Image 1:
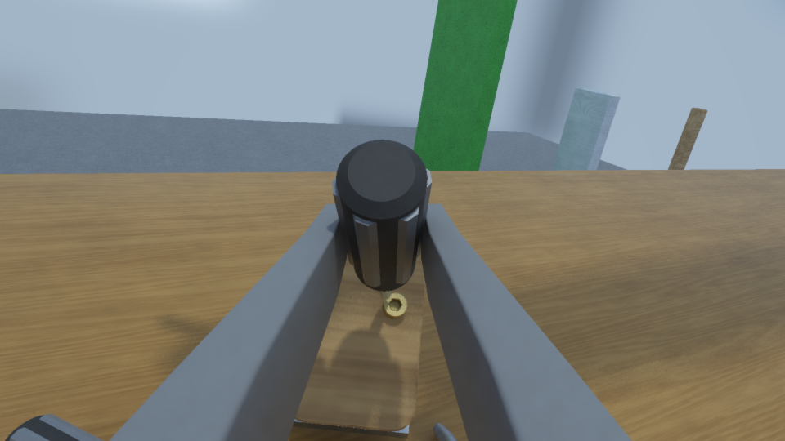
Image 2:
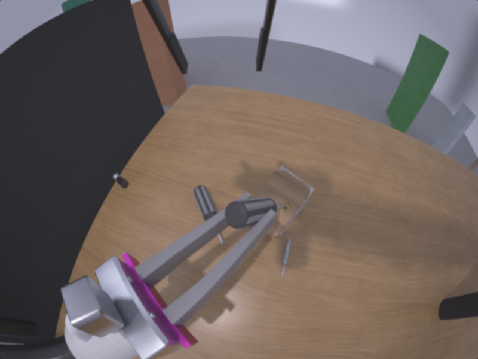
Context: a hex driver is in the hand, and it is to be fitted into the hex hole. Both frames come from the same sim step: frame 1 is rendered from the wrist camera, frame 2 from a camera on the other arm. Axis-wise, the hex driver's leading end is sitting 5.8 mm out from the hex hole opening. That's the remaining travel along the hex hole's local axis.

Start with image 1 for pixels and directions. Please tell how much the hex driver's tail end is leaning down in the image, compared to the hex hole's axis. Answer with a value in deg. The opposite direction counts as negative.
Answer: -4
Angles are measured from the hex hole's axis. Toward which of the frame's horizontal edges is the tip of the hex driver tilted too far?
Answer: Toward the bottom edge
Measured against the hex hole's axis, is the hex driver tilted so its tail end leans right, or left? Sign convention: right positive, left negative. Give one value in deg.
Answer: -6
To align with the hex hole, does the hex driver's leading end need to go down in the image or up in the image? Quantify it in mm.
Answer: 3.1 mm down
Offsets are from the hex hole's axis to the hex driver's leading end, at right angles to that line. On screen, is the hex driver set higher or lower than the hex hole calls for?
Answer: higher
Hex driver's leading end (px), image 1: (385, 294)
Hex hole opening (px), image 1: (395, 304)
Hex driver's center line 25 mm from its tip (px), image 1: (385, 276)
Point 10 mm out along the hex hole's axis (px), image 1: (398, 300)
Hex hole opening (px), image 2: (285, 207)
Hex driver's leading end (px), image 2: (281, 204)
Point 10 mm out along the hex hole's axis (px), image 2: (283, 209)
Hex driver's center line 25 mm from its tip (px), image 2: (274, 206)
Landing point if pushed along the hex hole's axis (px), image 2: (283, 203)
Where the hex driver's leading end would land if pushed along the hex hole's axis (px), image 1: (384, 297)
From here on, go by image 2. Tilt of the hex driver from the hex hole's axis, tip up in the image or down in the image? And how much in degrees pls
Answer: 6° down
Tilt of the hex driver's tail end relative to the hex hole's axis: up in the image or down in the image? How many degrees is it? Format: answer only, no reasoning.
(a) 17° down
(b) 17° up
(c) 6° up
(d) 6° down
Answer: c
